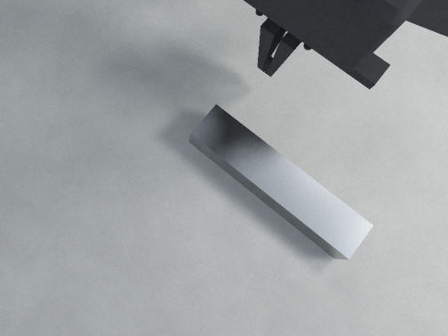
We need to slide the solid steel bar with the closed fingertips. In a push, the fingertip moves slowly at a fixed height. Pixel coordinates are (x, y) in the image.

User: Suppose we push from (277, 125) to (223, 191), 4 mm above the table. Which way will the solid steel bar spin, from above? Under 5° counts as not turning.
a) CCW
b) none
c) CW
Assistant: a
